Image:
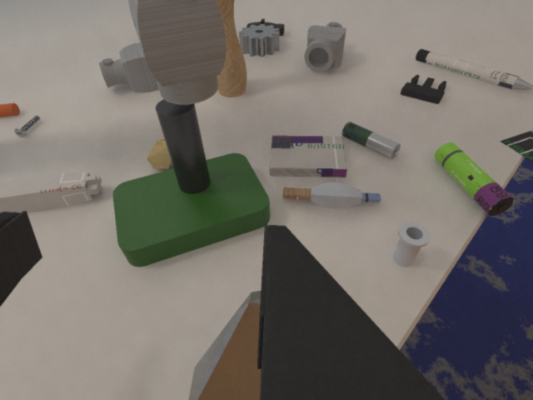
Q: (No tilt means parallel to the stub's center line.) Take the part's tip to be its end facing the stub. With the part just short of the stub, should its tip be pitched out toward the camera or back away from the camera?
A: Out toward the camera

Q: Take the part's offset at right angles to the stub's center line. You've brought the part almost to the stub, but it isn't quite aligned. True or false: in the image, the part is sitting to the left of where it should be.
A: False
